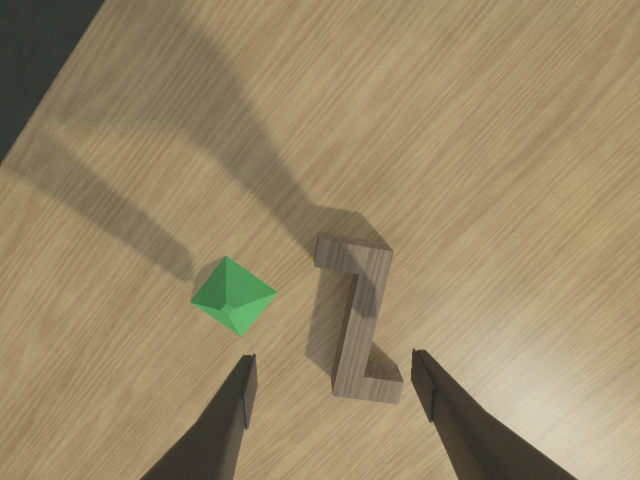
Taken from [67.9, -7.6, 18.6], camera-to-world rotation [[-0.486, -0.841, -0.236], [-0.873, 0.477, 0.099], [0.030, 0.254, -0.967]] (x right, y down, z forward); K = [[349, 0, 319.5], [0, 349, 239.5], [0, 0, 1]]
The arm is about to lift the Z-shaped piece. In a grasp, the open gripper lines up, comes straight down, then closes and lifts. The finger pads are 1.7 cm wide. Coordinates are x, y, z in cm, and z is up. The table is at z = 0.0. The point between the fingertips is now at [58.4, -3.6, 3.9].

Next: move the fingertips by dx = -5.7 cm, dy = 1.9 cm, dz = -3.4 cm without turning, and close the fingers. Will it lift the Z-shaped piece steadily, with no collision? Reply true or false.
false

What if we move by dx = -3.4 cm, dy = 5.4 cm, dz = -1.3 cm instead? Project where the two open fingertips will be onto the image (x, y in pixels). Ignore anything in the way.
[209, 443] and [343, 438]

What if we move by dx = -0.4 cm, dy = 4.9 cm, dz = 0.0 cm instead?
[177, 419] and [327, 413]
